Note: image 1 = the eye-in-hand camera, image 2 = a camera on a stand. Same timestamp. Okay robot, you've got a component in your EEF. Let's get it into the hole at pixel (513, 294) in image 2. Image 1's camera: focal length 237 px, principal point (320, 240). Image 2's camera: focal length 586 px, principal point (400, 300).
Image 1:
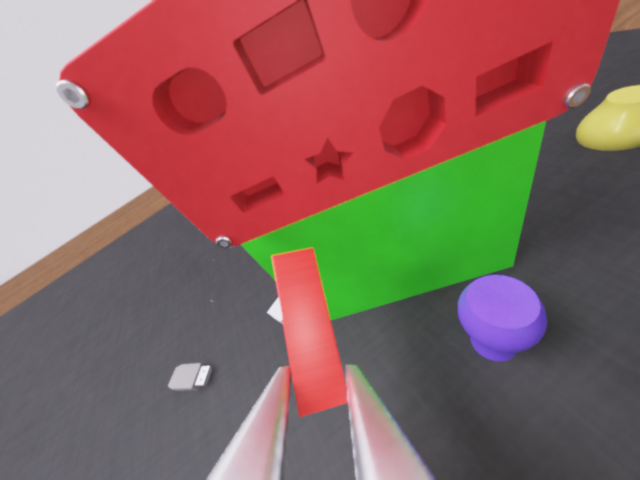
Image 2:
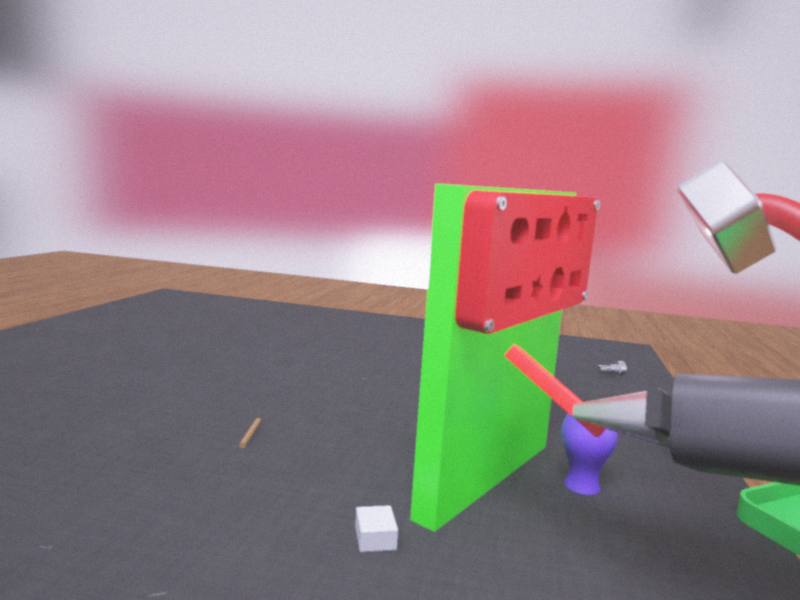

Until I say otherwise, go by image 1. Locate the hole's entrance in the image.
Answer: (257, 195)
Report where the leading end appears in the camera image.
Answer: (292, 254)
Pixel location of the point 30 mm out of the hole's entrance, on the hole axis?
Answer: (246, 251)
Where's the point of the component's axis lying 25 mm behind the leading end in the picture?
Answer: (304, 309)
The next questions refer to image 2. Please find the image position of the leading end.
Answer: (513, 352)
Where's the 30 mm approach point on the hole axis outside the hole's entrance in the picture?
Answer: (566, 304)
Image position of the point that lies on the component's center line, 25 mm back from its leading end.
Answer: (548, 383)
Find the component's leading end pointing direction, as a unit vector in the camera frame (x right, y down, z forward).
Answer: [-0.65, -0.61, 0.45]
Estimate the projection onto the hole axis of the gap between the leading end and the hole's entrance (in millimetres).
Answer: 4.2
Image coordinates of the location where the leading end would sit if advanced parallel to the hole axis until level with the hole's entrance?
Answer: (506, 350)
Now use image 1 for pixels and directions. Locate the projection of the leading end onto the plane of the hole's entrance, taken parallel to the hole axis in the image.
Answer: (292, 247)
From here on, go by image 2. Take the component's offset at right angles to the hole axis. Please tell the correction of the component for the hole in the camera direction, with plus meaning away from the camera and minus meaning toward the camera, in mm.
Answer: -6.4 mm
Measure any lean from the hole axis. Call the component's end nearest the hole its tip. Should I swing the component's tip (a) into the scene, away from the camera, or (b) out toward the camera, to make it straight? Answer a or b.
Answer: a
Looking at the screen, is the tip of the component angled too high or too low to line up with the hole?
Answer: Too high
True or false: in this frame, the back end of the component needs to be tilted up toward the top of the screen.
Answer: True
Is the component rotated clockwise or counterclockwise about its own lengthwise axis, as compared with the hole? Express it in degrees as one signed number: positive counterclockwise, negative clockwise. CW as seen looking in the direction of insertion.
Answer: -24
